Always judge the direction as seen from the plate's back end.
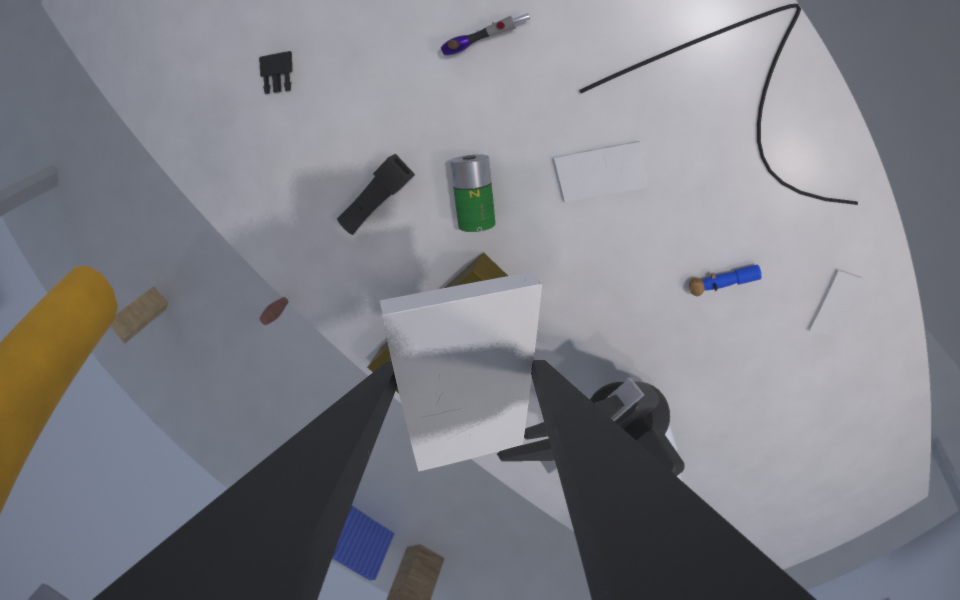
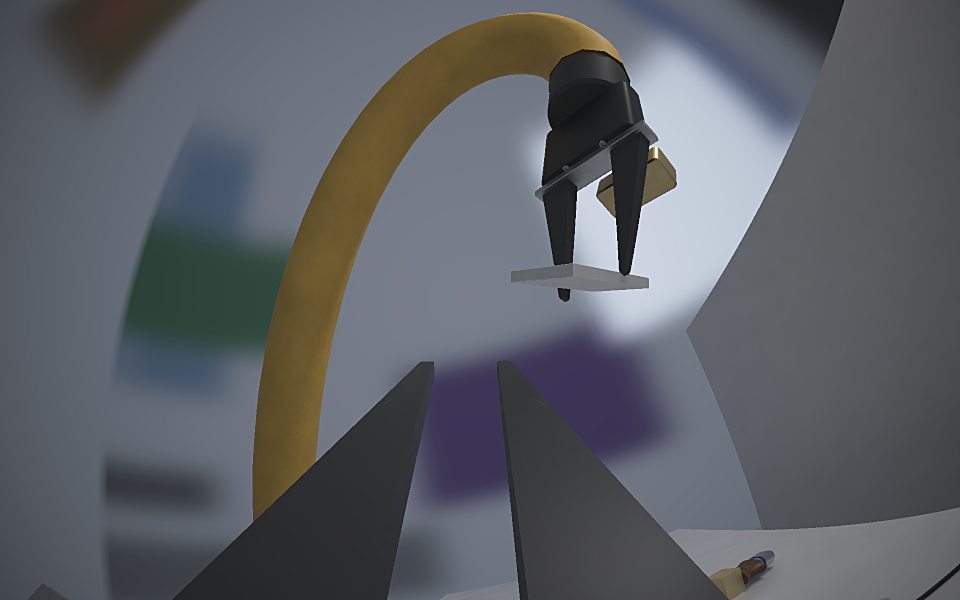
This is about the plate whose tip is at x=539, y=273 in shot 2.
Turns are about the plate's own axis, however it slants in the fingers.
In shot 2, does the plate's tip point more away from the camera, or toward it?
Toward
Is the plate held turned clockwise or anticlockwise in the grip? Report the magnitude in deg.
Anticlockwise, 17°
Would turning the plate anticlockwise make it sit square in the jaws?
No
